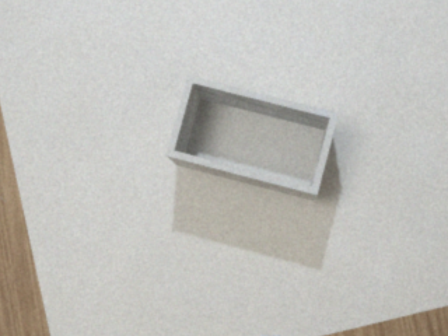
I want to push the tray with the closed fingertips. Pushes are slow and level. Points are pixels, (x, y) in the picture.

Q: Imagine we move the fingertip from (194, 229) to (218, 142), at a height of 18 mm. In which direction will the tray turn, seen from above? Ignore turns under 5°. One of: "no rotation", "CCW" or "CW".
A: CW

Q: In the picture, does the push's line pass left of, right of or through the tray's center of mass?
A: Left of it

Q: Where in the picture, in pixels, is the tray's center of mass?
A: (253, 141)
